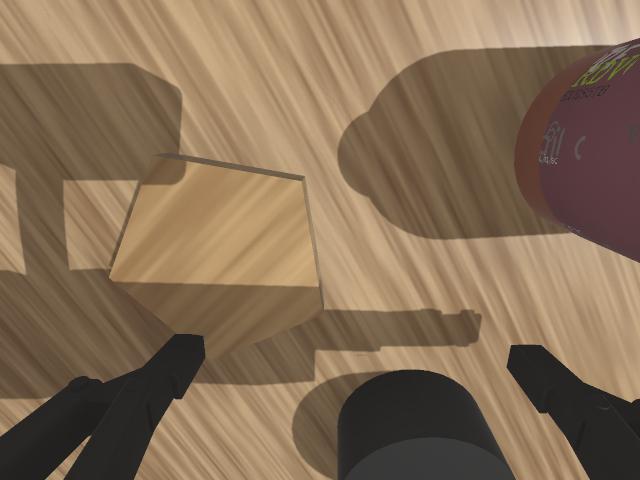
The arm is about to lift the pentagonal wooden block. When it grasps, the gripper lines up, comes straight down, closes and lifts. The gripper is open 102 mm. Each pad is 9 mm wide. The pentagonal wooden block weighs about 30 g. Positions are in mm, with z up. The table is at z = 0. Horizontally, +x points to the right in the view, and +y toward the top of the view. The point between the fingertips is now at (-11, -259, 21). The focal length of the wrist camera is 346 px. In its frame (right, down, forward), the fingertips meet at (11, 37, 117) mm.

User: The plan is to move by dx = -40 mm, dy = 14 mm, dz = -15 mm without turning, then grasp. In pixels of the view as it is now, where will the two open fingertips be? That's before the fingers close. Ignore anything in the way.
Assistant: (111, 286) and (382, 293)

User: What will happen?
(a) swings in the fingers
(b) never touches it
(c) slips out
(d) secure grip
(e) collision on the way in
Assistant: d
